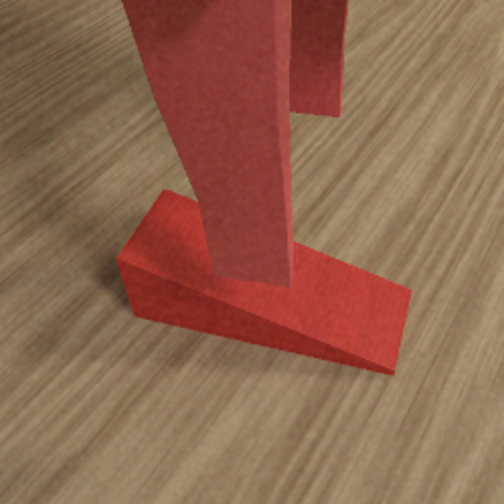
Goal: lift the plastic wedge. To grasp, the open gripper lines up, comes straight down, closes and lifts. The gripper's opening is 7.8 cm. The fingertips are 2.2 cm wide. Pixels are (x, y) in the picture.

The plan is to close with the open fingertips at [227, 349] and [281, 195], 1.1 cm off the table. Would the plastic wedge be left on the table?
No
